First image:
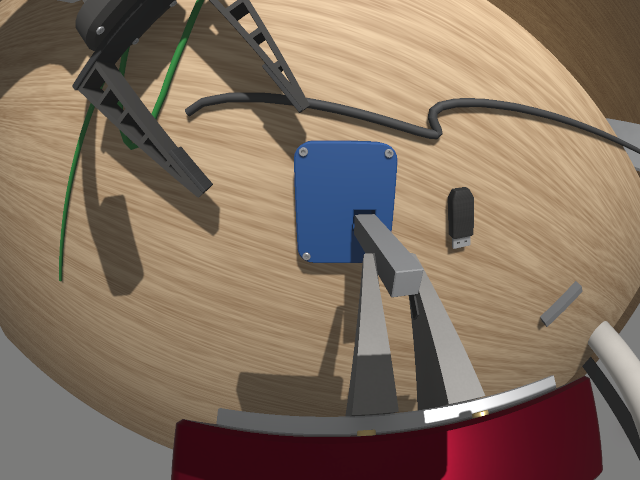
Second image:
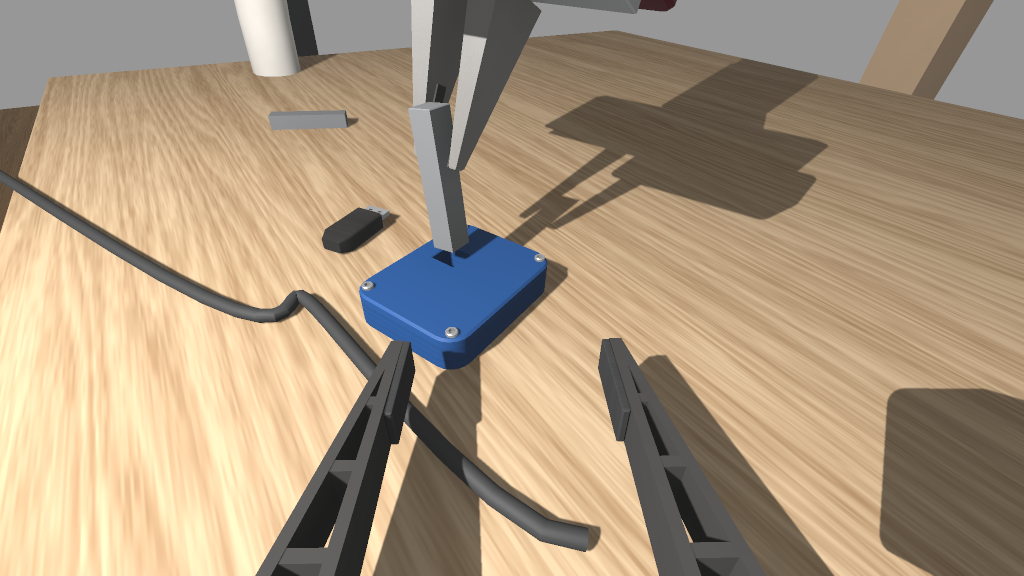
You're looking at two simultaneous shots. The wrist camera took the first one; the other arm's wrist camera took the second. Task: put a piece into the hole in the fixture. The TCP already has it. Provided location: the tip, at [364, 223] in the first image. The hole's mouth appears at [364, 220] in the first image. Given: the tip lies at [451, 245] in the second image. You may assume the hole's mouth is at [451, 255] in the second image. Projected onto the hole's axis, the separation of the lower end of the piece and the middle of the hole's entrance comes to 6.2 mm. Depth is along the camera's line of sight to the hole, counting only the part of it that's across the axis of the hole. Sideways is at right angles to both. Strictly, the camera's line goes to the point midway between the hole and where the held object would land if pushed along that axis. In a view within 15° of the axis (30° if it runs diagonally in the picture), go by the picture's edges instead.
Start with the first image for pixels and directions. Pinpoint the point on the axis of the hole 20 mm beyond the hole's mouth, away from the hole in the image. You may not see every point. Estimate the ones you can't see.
[369, 234]
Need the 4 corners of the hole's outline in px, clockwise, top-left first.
[353, 210], [375, 210], [374, 231], [352, 231]
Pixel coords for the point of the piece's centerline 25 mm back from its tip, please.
[377, 242]
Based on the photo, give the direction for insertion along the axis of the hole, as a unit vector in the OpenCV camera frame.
[0.00, -0.43, 0.90]
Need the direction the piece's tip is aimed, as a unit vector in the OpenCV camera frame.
[-0.14, -0.43, 0.89]
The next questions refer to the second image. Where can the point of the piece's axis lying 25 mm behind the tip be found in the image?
[443, 194]
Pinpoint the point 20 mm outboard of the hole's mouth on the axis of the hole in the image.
[449, 217]
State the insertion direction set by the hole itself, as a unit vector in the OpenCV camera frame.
[-0.04, 0.78, 0.62]
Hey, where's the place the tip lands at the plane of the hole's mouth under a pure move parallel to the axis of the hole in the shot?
[452, 256]
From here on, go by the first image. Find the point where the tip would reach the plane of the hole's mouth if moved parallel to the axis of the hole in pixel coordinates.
[362, 220]
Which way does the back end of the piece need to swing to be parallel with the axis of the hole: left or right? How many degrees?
7.5 degrees left
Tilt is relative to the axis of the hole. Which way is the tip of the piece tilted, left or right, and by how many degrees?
Left, 7.5 degrees
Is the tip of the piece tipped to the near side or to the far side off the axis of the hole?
near side
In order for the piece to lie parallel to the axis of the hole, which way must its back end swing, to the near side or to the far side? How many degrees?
3.3 degrees to the near side
